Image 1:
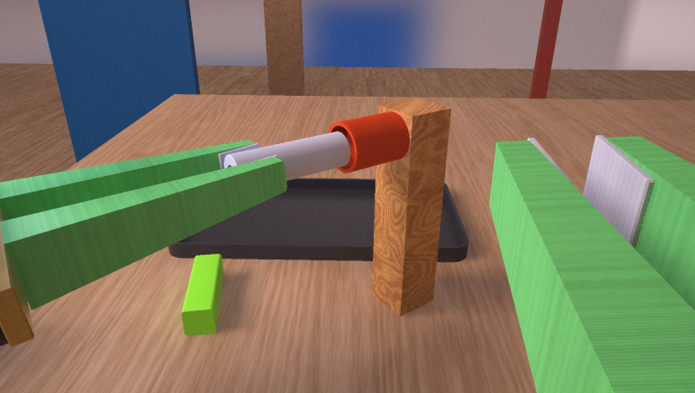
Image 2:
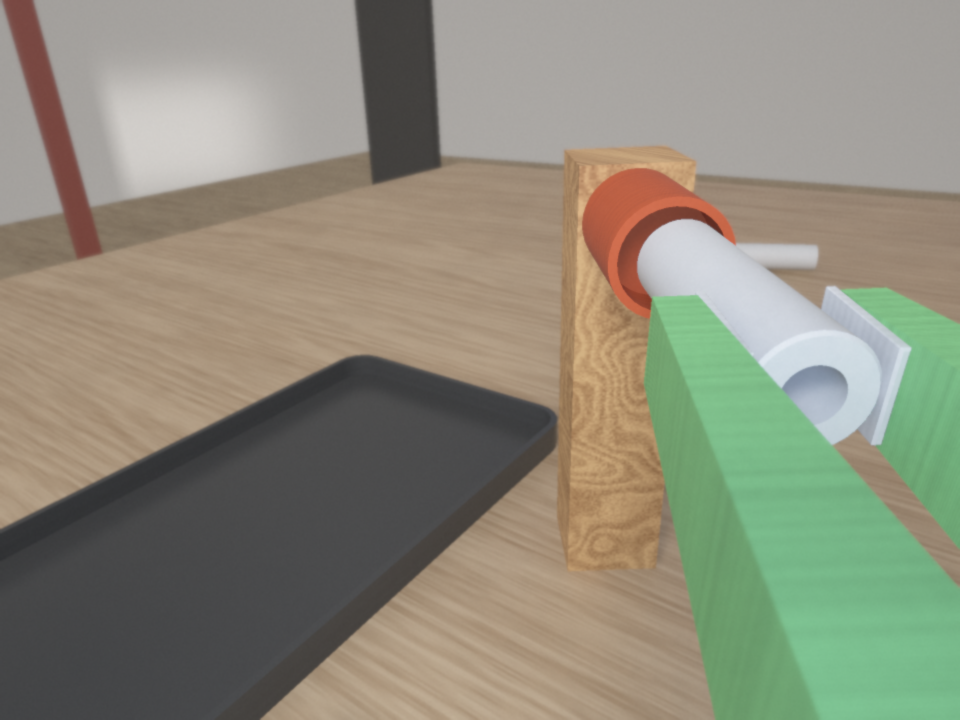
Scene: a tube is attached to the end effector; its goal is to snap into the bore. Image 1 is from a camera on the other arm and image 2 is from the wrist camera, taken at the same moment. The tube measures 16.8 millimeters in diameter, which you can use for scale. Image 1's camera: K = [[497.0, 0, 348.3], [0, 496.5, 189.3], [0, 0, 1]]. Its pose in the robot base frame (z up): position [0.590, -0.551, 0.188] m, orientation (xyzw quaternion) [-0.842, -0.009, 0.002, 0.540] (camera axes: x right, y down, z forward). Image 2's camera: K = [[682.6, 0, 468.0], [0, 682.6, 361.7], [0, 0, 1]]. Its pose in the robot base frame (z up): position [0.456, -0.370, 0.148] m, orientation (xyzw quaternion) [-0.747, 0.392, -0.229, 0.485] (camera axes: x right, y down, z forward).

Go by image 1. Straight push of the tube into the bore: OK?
Yes. It's lined up and straight, so slide it straight in.
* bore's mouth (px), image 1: (341, 147)
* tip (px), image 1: (340, 148)
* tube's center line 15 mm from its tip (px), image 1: (313, 155)
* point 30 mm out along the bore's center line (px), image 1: (286, 160)
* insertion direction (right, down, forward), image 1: [0.81, -0.24, 0.53]
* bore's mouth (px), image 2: (671, 260)
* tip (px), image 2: (680, 262)
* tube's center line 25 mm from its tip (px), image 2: (725, 307)
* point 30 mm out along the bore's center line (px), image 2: (725, 316)
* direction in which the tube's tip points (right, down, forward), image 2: [-0.01, -0.42, 0.91]
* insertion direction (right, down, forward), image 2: [-0.01, -0.42, 0.91]
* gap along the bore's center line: 0.16 cm
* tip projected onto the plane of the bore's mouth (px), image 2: (678, 259)
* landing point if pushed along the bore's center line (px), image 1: (343, 148)
